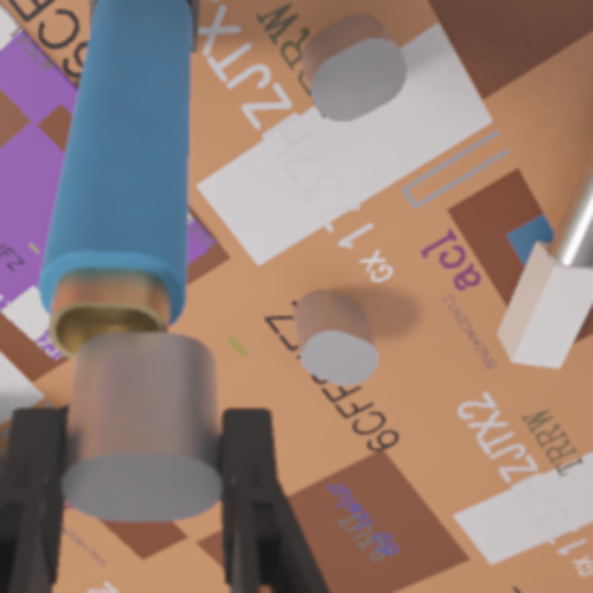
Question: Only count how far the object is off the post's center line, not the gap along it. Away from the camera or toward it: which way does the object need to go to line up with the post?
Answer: toward
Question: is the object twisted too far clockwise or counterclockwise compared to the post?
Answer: counterclockwise
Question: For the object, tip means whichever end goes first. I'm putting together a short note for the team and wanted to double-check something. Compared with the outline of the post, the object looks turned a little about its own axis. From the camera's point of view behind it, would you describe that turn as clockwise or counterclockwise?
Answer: Counterclockwise
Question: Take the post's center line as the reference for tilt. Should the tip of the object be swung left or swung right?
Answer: It should be swung right.
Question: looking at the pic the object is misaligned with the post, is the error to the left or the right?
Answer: to the right
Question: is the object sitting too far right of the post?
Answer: yes
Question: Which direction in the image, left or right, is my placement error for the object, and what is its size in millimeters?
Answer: Right, 6.2 mm
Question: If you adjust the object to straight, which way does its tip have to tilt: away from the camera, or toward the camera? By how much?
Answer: Away from the camera, 2 degrees
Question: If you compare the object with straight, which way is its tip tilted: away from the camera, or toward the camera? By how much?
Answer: Toward the camera, 2 degrees
